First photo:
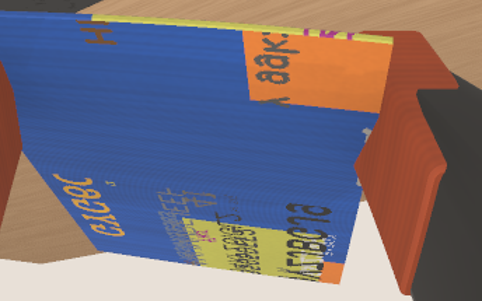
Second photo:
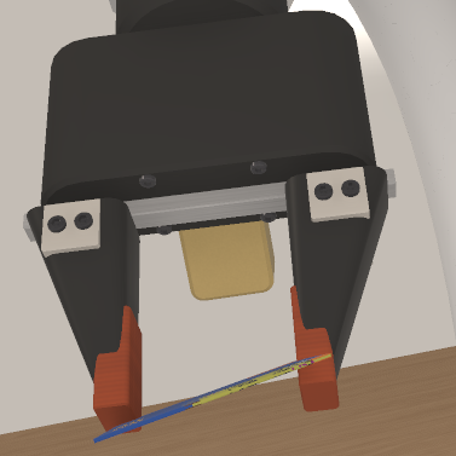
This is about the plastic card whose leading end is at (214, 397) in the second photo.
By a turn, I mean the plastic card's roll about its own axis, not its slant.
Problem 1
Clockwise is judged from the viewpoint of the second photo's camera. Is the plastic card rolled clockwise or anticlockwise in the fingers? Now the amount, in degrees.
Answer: 13.1° anticlockwise
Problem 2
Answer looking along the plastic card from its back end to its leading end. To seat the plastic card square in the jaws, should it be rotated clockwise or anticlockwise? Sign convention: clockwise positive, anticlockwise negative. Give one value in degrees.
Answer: -13.1
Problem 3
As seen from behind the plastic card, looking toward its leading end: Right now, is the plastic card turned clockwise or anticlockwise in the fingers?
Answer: clockwise
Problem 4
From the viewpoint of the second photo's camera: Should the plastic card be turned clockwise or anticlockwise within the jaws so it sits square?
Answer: clockwise
